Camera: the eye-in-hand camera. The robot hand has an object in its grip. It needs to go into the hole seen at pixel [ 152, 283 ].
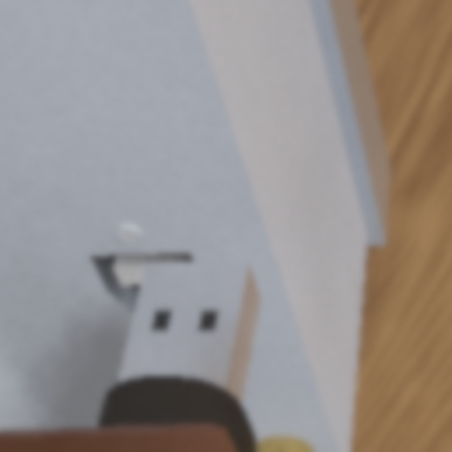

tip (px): x=209, y=290
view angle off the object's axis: 54 degrees
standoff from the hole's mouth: 9.5 mm
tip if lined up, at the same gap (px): x=137, y=373
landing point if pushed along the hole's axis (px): x=222, y=196

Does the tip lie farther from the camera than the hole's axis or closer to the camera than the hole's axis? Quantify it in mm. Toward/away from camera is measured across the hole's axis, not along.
13.1 mm closer
